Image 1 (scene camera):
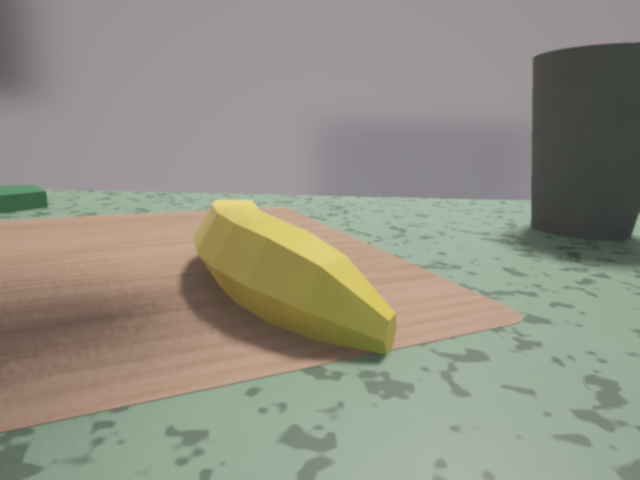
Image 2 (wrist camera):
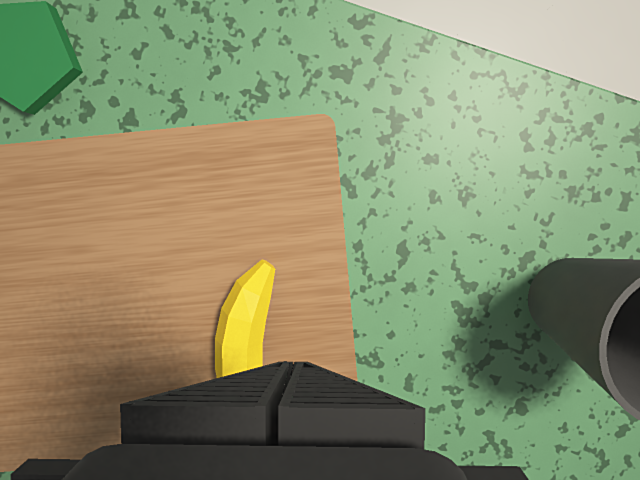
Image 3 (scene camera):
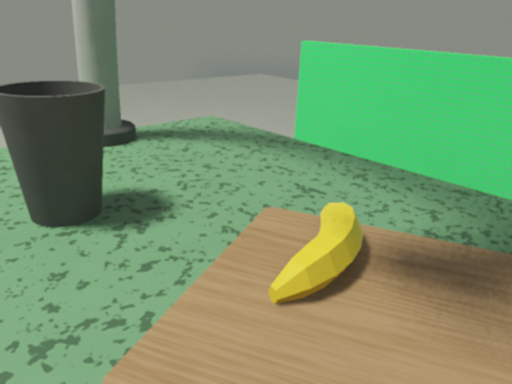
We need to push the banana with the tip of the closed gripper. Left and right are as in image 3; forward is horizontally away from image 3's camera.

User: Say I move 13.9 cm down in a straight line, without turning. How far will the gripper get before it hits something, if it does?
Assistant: All the way
